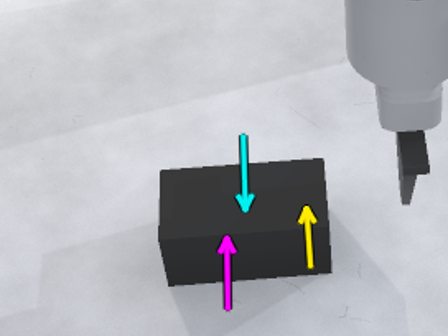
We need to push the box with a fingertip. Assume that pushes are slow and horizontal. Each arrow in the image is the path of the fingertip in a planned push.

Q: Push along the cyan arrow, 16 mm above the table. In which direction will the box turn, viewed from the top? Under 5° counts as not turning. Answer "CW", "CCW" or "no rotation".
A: no rotation

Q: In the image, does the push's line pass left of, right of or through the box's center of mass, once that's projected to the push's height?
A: Through it

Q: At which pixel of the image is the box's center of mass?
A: (246, 221)

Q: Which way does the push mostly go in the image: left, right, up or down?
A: down

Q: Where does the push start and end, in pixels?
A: From (243, 136) to (245, 209)
